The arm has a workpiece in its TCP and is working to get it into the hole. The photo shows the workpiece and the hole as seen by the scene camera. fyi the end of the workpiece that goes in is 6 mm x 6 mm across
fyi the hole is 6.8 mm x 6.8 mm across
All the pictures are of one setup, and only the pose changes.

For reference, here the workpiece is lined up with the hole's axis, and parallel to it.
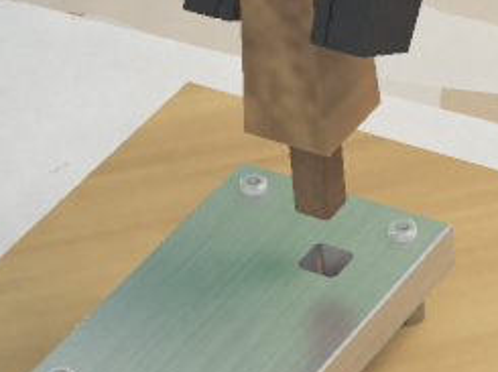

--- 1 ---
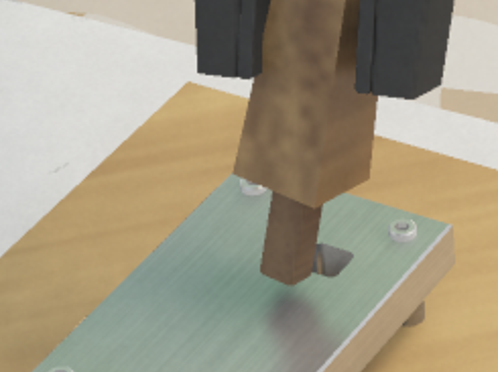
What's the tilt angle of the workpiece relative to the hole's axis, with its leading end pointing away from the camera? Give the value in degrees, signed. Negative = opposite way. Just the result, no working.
-11
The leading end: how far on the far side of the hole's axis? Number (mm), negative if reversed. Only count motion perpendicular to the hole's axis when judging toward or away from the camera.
-6.9
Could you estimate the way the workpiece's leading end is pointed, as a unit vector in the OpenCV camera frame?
[-0.11, 0.94, 0.34]

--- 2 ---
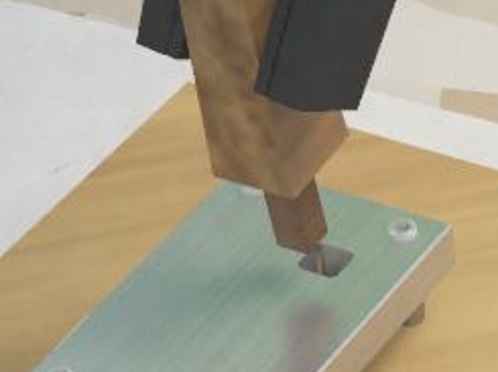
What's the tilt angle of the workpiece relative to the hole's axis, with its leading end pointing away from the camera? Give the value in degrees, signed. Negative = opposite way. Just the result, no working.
4
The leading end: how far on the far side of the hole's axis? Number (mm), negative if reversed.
-3.7
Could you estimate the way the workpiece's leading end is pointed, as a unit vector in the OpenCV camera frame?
[0.26, 0.81, 0.52]

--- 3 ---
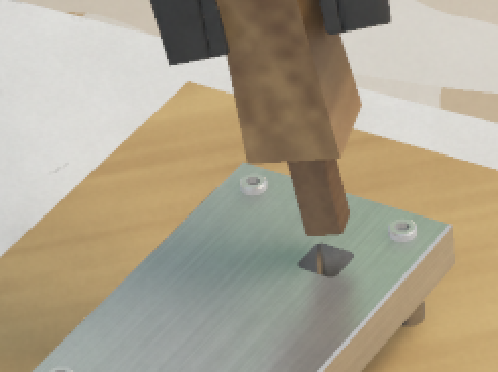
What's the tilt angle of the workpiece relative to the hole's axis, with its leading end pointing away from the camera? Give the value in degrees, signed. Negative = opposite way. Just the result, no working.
-5
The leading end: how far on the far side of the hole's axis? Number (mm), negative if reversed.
1.2
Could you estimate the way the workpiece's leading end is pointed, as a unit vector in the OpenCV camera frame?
[0.26, 0.88, 0.39]

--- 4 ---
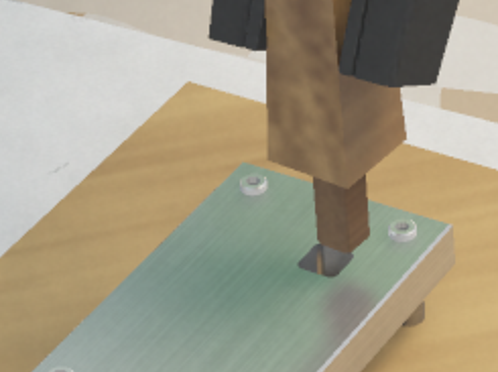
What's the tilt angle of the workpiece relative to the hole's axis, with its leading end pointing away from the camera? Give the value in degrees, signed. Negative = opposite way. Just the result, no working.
-2
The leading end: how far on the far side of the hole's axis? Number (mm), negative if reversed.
-2.1
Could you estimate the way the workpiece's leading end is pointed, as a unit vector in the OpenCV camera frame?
[0.12, 0.88, 0.47]

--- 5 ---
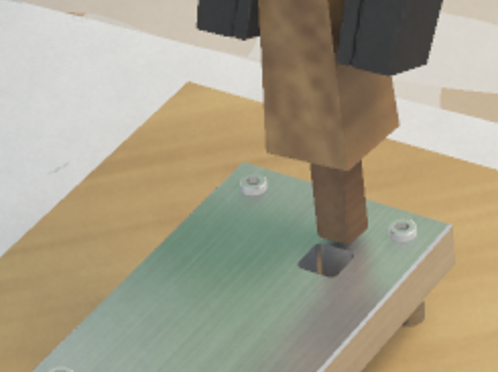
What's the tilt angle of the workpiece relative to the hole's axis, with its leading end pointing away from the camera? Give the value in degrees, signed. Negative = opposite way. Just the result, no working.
-7
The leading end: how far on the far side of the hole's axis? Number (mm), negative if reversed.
4.7
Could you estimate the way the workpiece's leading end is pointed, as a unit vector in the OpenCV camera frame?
[0.15, 0.91, 0.38]

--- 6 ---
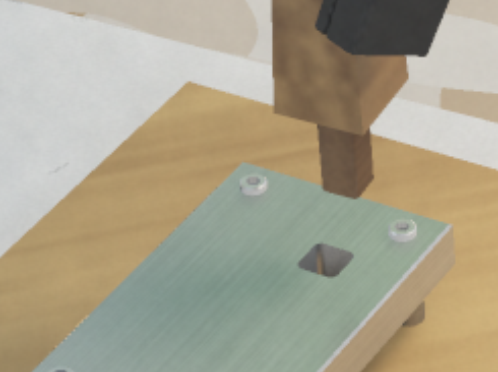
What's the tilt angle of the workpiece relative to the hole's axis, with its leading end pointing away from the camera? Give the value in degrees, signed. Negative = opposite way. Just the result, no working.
1
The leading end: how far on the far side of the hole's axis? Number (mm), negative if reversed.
-2.1
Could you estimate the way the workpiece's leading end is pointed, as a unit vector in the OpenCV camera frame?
[0.13, 0.85, 0.51]

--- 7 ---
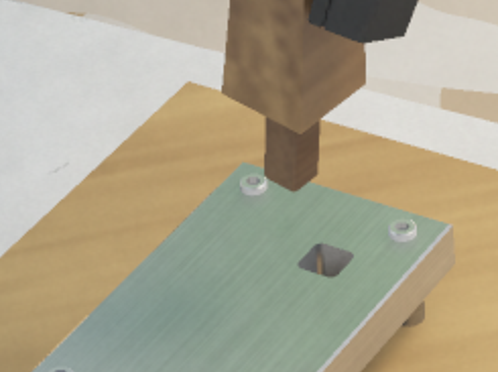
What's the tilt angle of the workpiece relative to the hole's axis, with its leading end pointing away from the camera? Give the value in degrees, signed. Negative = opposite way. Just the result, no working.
4
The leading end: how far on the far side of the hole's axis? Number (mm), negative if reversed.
-6.1
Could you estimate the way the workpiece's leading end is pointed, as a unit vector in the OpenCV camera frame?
[0.04, 0.83, 0.56]
